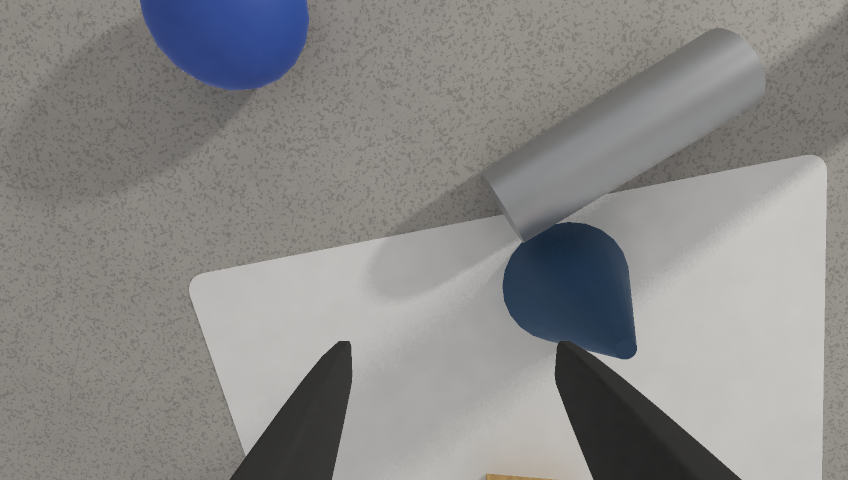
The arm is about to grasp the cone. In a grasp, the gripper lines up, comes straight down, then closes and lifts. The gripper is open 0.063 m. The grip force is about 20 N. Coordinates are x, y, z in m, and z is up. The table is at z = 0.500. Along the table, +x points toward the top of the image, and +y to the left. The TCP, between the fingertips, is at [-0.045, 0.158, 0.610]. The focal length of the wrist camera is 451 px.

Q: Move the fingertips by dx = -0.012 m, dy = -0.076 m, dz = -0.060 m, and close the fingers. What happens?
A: It's held firmly, and lifts cleanly.

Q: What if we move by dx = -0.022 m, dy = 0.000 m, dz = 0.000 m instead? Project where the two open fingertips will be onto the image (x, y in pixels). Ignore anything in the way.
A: [354, 421] and [550, 421]

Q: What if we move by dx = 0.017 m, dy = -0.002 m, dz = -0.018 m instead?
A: [363, 289] and [549, 289]

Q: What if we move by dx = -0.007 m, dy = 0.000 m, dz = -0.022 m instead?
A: [361, 348] and [536, 348]

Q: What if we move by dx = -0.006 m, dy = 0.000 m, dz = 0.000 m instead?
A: [352, 376] and [554, 376]

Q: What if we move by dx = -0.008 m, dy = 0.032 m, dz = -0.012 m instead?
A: [262, 363] and [448, 363]

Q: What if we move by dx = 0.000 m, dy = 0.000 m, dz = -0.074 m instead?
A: [375, 281] and [510, 281]
